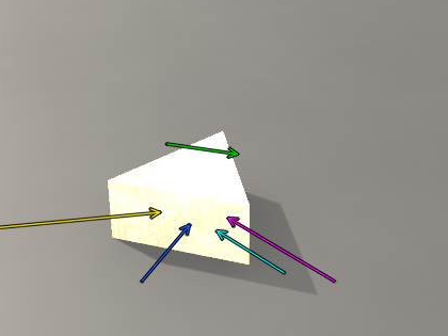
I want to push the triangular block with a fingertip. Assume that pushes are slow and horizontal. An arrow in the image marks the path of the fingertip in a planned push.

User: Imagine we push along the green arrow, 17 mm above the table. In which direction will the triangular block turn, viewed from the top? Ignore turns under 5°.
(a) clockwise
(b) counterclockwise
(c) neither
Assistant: a

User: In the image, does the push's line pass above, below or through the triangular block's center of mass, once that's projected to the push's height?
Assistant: Above it

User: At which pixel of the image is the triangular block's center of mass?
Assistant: (194, 199)

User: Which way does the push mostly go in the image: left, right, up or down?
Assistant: right
